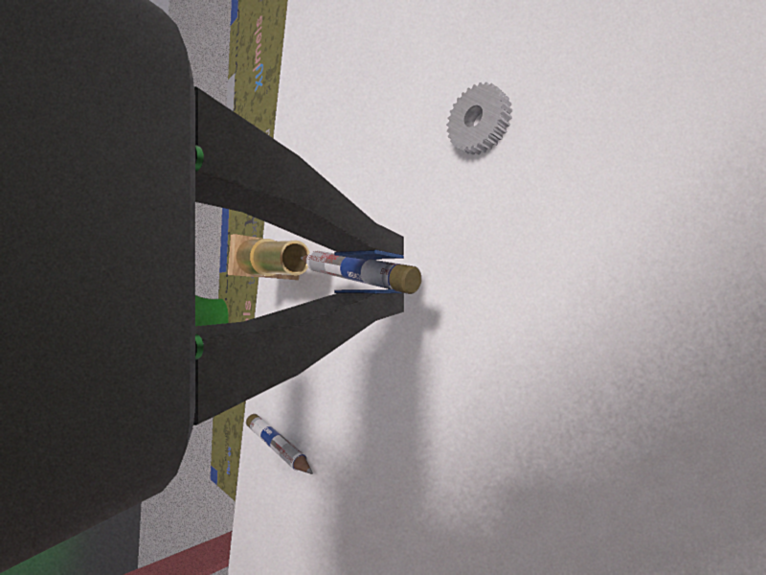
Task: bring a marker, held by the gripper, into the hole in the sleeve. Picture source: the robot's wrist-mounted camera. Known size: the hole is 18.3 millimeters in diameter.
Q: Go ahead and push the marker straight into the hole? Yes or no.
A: No. Swing the marker's rear end 5.1° toward the top of the picture and 3.4° away from the viewer, pivoting on its leading end. Then slide it straight in.
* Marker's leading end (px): (301, 258)
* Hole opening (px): (295, 257)
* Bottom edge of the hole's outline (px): (295, 272)
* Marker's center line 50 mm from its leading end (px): (348, 267)
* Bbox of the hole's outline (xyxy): [282, 243, 308, 272]
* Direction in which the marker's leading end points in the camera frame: [-0.65, -0.16, 0.74]
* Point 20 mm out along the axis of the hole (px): (313, 258)
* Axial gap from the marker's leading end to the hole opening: 5 mm
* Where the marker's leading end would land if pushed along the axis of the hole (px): (297, 258)
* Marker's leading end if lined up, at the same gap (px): (299, 257)
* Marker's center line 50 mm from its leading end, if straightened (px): (353, 259)
